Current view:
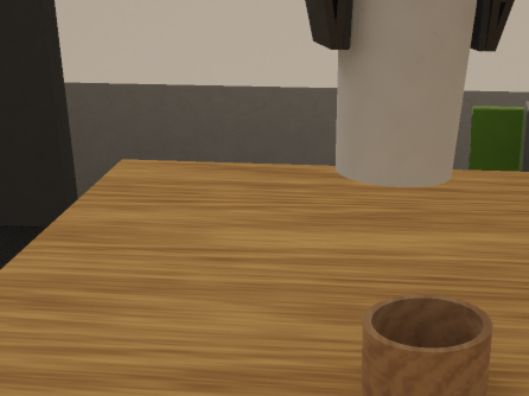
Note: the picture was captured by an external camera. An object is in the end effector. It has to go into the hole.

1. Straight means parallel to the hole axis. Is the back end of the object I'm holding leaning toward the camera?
No.

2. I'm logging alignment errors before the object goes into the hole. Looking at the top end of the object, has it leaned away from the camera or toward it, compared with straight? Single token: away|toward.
away

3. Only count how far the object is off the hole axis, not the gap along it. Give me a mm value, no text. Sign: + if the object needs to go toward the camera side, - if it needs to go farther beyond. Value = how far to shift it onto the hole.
-9.8

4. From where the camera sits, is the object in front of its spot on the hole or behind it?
in front

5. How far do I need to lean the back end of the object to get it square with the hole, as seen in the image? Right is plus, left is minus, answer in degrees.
-3°

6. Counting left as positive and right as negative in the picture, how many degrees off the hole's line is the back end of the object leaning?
-3°
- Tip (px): (393, 171)
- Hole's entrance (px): (427, 321)
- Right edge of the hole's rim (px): (483, 323)
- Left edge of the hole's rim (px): (371, 319)
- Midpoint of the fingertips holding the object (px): (404, 46)
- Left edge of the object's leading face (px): (335, 167)
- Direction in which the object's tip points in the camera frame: [-0.05, 0.93, 0.37]
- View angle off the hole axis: 64 deg
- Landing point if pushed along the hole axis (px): (388, 333)
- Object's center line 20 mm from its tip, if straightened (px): (394, 104)
